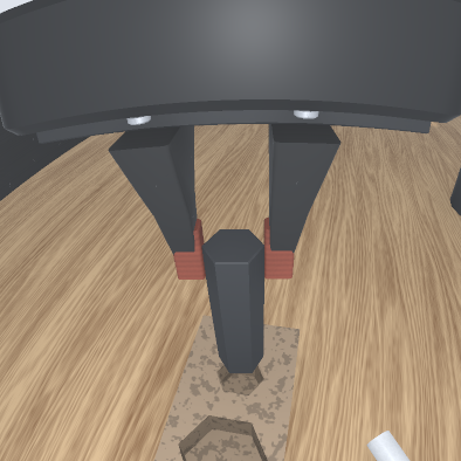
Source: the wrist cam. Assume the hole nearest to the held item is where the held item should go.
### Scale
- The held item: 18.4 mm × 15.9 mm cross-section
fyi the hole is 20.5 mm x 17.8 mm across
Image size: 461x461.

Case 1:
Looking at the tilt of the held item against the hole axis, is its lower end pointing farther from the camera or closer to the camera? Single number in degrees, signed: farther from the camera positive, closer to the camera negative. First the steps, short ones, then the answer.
If it were straight, the held item would be seen about 33° from end-on
It's seen about 33° from end-on
Its back end leans 33 - 33 = 0°
Final answer: 0
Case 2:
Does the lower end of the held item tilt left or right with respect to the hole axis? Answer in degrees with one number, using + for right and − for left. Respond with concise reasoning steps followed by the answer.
Lower end at (241, 357)
50 mm back along its center line: (234, 268)
If it were straight, that would be at (238, 266)
The difference has a component of 4.5 px left
At about 3.27 px/mm, that's 4.5 / 3.27 = 1.4 mm
Its back end leans asin(1.4 / 50) = 2° that way, so its lower end points right
Final answer: 2
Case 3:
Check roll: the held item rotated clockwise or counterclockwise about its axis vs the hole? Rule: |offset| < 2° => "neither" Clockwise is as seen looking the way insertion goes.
counterclockwise
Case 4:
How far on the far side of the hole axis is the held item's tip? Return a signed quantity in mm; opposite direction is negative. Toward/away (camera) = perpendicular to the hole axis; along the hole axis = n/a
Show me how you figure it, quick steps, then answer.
Lower end at (241, 357), hole at (240, 374)
Gap along the axis ≈ 9.9 mm
Pushed straight in, it lands at (241, 369)
Its miss has a component of 4.8 px farther from the camera
Scale that way ≈ 1.95 px/mm
Offset = 4.8 / 1.95 = 2.5 mm
Final answer: 2.5
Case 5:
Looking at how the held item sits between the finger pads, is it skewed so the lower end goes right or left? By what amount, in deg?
0°
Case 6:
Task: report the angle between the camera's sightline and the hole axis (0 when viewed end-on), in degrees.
30
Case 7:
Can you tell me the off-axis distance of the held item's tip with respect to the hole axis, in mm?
2.5
